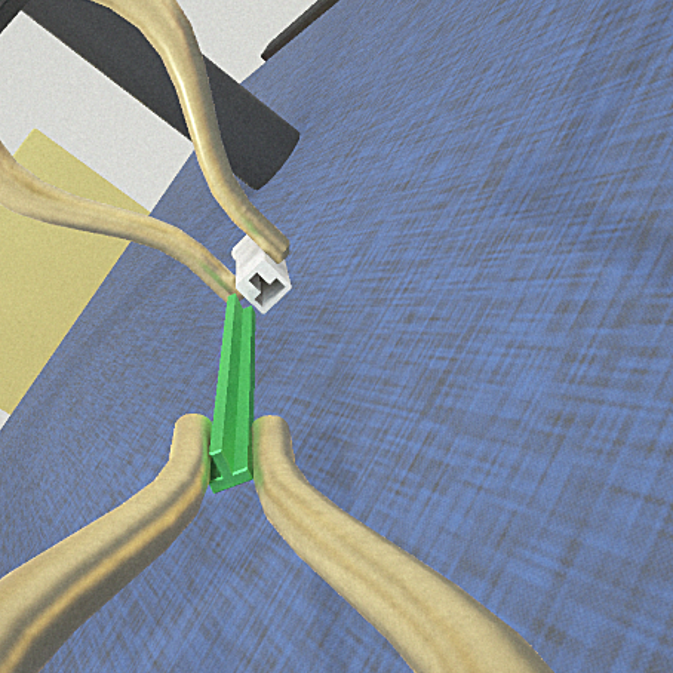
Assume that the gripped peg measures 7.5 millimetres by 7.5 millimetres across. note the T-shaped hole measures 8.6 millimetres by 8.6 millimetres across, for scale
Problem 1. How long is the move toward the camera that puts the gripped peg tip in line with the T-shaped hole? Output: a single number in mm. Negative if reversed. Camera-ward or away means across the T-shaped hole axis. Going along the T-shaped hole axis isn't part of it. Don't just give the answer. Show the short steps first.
Tip at (237, 306), T-shaped hole at (263, 287)
Gap along the axis ≈ 2.1 mm
Pushed straight in, it lands at (237, 304)
Its miss has a component of 16.3 px away from the camera
Scale that way ≈ 3.53 px/mm
Offset = 16.3 / 3.53 = 4.6 mm
=> 4.6
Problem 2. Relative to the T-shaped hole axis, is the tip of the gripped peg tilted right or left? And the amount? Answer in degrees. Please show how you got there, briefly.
Tip at (237, 306)
50 mm back along its center line: (230, 387)
If it were straight, that would be at (236, 374)
The difference has a component of 5.8 px left
At about 4.78 px/mm, that's 5.8 / 4.78 = 1.2 mm
Its rear end leans asin(1.2 / 50) = 1° that way, so its tip points right
=> right, 1 deg
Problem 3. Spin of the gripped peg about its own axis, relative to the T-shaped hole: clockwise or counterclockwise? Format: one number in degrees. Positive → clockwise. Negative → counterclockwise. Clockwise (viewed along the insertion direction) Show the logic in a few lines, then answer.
Across its tip, its midline runs from (224, 311) to (250, 301)
Matched to the T-shaped hole, that would run from (227, 315) to (247, 297)
So it's rolled about 21° clockwise
=> 21
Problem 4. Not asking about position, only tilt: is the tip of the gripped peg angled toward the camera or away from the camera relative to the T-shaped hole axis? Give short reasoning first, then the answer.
Tip at (237, 306)
50 mm back along its center line: (230, 387)
If it were straight, that would be at (236, 374)
The difference has a component of 13.5 px away from the camera
At about 4.49 px/mm, that's 13.5 / 4.49 = 3.0 mm
Its rear end leans asin(3.0 / 50) = 3° that way, so its tip points toward the camera
=> toward
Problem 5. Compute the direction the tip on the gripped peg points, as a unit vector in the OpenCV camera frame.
[0.05, -0.29, 0.96]
